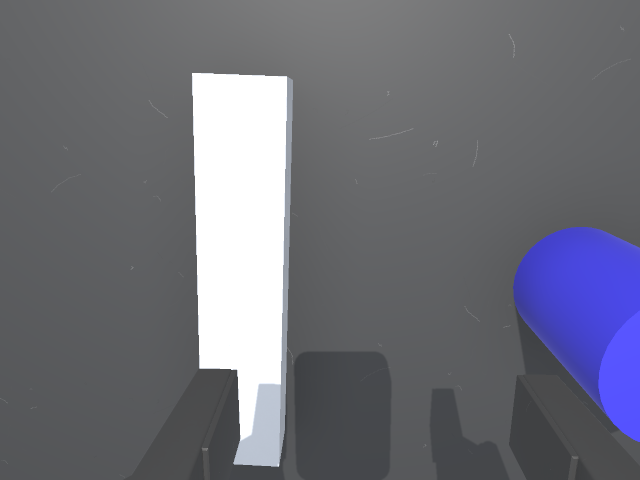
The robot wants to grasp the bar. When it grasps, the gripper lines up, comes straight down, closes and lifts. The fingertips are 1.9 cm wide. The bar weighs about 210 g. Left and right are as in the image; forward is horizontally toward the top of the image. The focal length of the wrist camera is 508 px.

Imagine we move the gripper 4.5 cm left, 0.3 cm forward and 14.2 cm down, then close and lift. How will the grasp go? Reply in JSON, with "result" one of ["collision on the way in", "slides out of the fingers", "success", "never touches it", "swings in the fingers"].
{"result": "success"}
